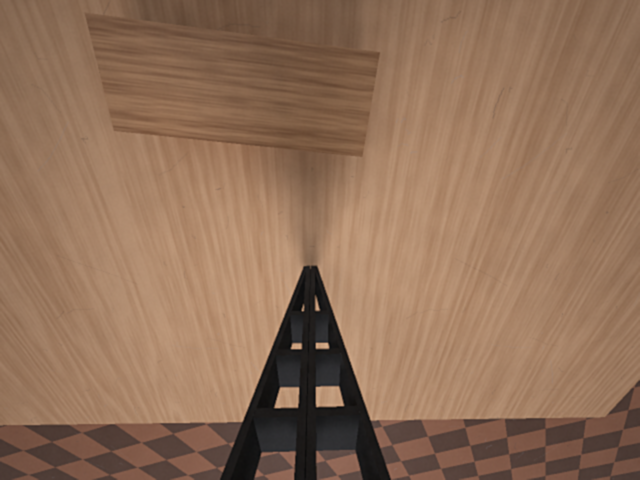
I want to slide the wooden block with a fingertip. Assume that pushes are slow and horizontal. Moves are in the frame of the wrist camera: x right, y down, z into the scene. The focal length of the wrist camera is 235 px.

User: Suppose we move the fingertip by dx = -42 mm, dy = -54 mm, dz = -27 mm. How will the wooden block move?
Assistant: It slides, and turns clockwise by about 20° (seen from above).
